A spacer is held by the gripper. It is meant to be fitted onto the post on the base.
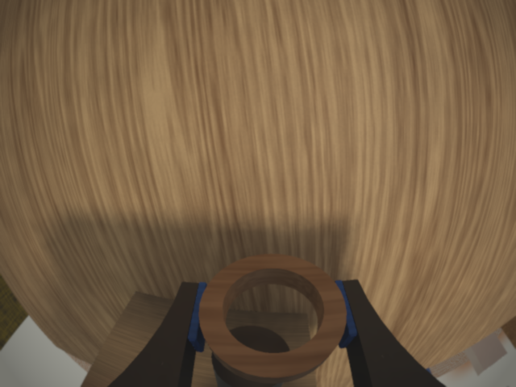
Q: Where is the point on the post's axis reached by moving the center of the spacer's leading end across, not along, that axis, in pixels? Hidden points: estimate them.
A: [253, 332]

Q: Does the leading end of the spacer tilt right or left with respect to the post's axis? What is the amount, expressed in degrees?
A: right, 2 deg

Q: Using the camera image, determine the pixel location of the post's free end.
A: [251, 355]

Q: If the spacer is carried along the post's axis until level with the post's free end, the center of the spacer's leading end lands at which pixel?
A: [267, 344]

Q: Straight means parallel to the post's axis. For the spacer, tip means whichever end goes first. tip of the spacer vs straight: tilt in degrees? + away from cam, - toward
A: +10°

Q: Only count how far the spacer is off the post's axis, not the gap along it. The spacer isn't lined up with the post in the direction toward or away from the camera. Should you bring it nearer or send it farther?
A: Nearer

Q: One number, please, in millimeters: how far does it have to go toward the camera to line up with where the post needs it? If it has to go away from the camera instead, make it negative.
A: +4.7 mm

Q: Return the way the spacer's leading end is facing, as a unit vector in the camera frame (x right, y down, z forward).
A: [0.00, 0.86, 0.51]

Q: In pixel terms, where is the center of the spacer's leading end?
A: [272, 319]
